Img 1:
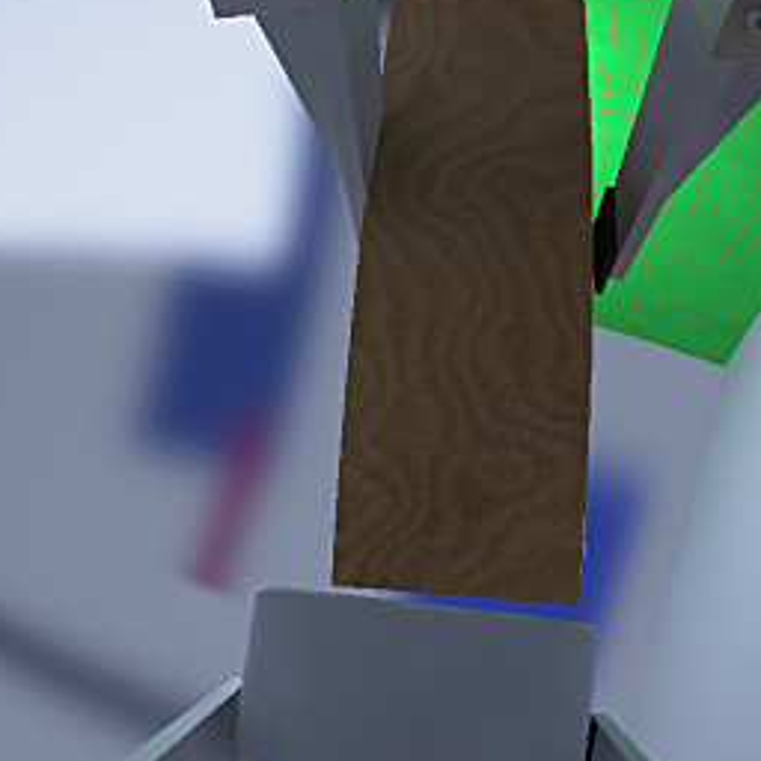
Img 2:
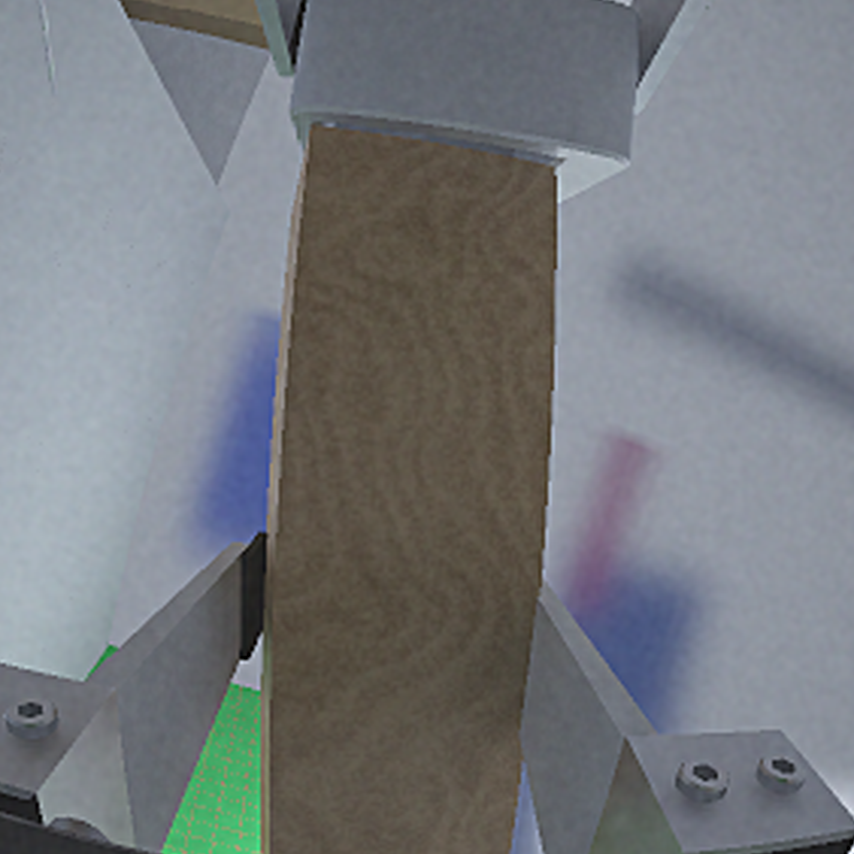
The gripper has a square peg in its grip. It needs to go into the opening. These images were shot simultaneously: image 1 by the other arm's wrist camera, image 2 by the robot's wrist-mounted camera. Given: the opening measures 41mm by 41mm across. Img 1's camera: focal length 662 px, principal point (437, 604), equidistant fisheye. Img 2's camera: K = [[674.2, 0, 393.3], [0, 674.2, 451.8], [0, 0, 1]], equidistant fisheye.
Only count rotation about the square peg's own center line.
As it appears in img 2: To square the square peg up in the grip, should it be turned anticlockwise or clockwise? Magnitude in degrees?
12 degrees anticlockwise

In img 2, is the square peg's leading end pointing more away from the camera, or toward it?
Away

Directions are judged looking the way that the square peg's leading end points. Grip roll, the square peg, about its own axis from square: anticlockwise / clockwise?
Clockwise

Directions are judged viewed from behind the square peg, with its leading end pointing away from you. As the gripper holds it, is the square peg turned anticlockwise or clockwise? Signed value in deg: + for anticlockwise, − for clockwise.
-12
